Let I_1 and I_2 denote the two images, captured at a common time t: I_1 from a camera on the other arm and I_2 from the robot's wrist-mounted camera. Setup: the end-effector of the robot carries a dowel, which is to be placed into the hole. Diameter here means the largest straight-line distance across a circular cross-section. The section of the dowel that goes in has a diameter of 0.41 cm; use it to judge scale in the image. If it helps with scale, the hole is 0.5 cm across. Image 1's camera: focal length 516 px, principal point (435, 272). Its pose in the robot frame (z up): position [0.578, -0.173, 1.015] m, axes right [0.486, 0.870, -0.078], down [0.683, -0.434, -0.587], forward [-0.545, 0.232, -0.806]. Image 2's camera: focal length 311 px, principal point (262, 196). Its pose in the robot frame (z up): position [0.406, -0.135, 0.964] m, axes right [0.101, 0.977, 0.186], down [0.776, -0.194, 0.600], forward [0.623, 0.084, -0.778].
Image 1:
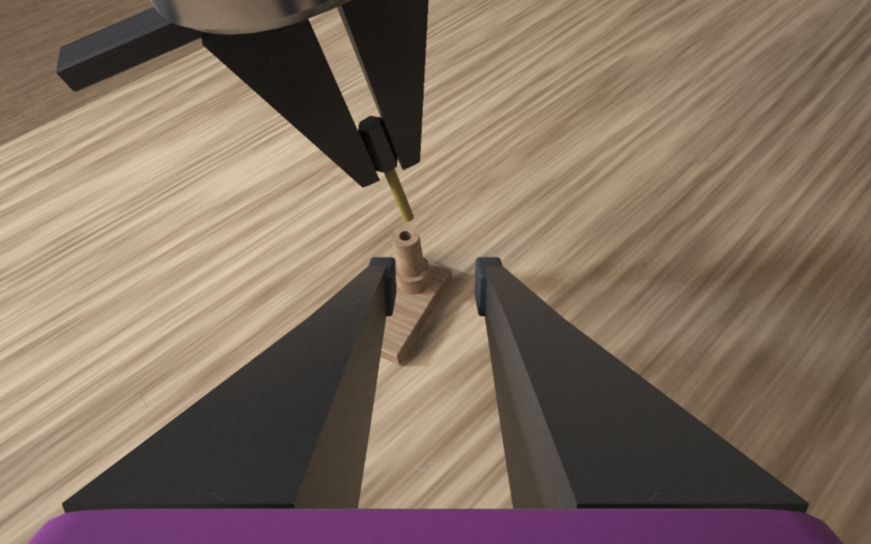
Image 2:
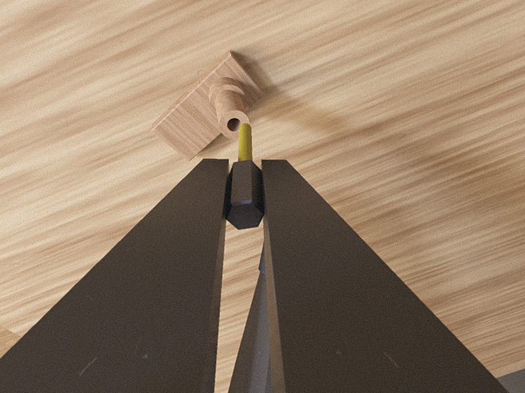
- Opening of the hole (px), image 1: (405, 235)
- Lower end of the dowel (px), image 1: (408, 217)
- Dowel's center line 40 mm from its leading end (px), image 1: (375, 137)
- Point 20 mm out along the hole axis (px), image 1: (398, 199)
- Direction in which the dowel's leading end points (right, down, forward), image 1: [0.22, 0.55, 0.80]
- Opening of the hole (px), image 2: (234, 124)
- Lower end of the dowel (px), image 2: (245, 129)
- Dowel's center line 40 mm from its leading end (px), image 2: (244, 200)
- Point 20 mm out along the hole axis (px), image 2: (242, 152)
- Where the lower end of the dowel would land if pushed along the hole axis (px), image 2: (242, 119)
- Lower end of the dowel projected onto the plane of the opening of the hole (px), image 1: (411, 230)

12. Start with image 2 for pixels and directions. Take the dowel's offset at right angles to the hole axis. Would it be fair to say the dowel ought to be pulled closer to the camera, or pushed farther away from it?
pushed

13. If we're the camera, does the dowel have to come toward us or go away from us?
away from us

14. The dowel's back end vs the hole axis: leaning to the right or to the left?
Left

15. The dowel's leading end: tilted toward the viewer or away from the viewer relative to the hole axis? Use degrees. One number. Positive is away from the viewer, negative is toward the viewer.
4

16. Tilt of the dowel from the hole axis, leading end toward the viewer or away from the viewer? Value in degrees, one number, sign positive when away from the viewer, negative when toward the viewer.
4

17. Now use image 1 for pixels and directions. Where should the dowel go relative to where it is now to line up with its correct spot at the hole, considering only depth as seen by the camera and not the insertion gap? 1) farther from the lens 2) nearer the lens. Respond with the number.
2

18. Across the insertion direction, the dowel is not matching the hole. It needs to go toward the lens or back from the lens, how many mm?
Toward the lens, 2 mm.
